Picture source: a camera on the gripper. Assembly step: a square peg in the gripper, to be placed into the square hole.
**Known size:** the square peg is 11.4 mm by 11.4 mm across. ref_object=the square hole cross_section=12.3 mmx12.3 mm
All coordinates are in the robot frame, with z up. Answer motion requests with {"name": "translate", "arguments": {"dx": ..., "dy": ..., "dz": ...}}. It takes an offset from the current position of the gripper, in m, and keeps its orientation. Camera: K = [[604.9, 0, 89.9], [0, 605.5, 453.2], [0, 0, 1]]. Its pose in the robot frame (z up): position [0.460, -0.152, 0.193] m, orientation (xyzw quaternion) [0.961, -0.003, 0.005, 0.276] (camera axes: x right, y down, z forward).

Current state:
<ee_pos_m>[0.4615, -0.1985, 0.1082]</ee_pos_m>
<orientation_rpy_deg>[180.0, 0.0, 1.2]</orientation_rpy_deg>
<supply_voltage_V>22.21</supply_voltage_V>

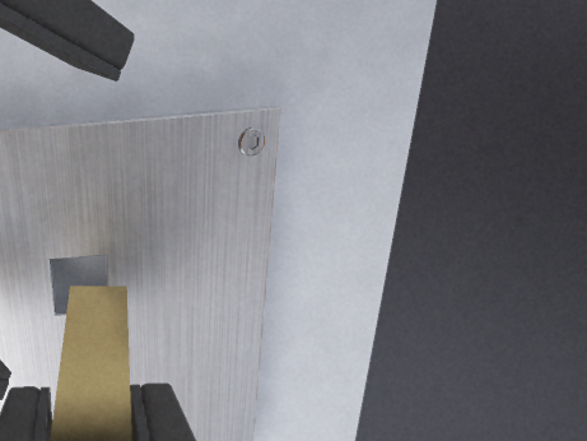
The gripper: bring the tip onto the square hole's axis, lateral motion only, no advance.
{"name": "translate", "arguments": {"dx": -0.0039, "dy": 0.0019, "dz": 0.0000}}
